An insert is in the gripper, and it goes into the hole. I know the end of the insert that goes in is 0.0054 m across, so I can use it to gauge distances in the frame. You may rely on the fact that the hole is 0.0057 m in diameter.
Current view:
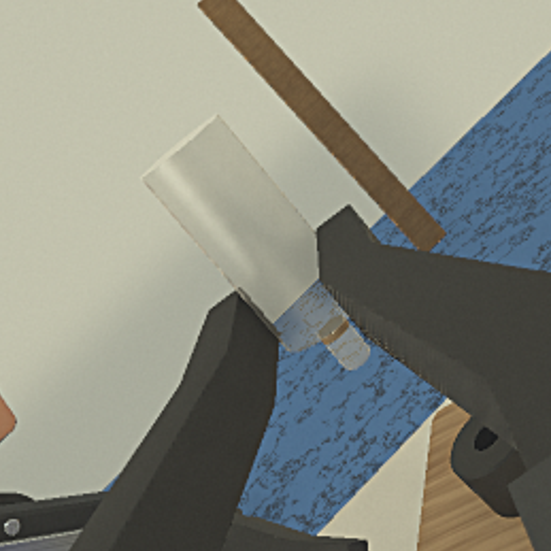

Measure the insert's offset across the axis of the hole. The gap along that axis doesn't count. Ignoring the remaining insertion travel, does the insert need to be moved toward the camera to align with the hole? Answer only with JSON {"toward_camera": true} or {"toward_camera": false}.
{"toward_camera": true}
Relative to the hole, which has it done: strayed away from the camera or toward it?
away
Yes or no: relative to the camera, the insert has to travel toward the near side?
Yes
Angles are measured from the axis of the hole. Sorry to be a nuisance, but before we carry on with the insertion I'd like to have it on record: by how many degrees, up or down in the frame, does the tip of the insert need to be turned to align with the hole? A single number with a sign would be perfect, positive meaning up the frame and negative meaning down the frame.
+6°
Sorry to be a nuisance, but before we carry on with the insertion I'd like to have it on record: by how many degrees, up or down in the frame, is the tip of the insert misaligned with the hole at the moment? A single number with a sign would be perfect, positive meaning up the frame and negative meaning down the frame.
-6°
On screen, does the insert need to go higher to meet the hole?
Yes
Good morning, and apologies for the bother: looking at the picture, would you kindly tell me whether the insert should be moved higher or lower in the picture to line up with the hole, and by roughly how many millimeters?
Higher, by 5.7 mm
